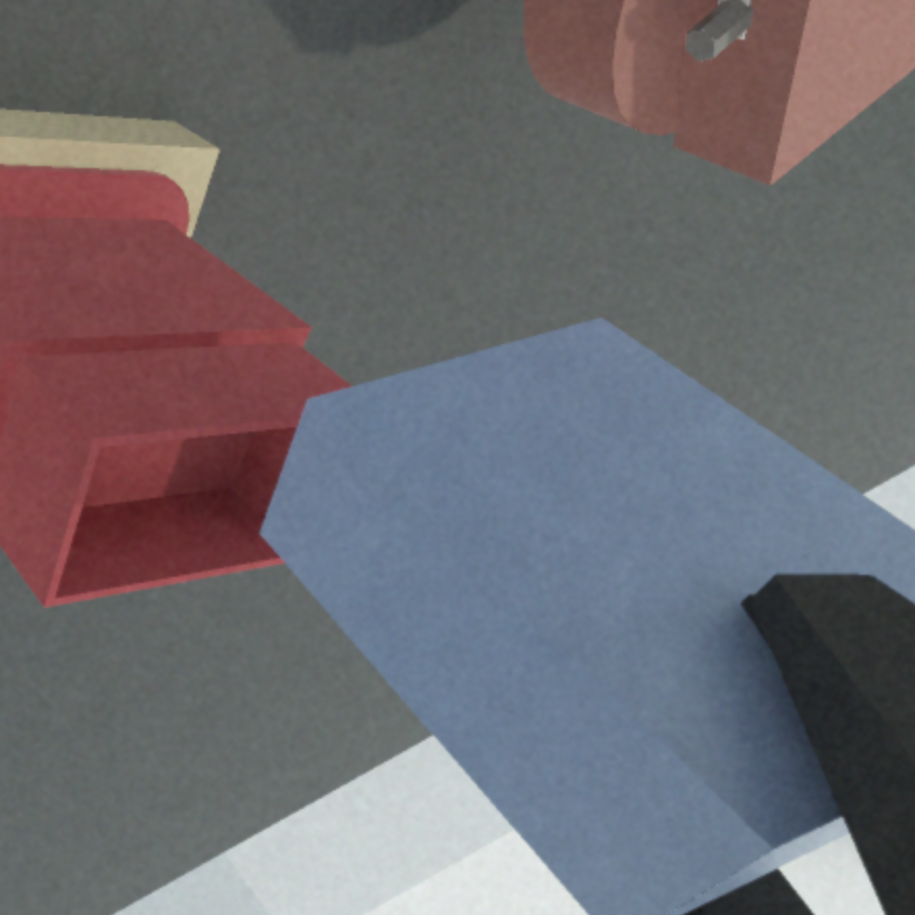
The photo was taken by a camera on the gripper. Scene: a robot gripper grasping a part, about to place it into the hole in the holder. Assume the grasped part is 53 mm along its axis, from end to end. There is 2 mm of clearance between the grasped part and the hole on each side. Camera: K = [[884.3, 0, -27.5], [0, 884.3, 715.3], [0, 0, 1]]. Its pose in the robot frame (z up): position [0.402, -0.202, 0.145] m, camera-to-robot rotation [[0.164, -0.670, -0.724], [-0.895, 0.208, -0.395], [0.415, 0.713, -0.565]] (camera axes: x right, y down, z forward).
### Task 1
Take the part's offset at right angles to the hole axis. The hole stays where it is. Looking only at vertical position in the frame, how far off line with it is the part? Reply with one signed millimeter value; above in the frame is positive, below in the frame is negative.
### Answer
+21.6 mm
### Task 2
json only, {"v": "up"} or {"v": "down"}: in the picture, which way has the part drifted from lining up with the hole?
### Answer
{"v": "up"}
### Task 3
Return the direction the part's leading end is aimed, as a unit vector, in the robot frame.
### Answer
[0.06, -0.03, -1.00]
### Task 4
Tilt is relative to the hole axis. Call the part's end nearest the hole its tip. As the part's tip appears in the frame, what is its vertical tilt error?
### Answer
Tip tilted up
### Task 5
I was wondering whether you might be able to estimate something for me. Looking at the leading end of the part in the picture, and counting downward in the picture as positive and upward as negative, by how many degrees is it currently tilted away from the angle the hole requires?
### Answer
-4°
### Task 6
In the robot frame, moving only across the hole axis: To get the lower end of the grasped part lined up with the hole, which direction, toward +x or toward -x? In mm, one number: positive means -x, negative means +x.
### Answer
17.7
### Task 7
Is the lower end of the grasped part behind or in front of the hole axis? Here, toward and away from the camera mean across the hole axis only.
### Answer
behind
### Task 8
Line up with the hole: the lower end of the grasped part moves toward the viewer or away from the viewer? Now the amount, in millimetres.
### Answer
1.7 mm toward
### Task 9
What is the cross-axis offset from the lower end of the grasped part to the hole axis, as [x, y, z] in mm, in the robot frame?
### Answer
[-17.7, 12.6, 0.0]
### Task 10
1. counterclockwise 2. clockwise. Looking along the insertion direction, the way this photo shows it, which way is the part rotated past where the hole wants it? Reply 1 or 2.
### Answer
1
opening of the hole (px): (213, 508)
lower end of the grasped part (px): (425, 428)
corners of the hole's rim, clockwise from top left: (100, 447), (371, 418), (298, 554), (54, 598)
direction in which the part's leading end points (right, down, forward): [-0.38, -0.76, 0.53]
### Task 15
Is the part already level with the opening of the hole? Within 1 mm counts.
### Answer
no
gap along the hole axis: 12.7 mm
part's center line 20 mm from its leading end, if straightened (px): (567, 536)
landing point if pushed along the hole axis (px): (350, 372)
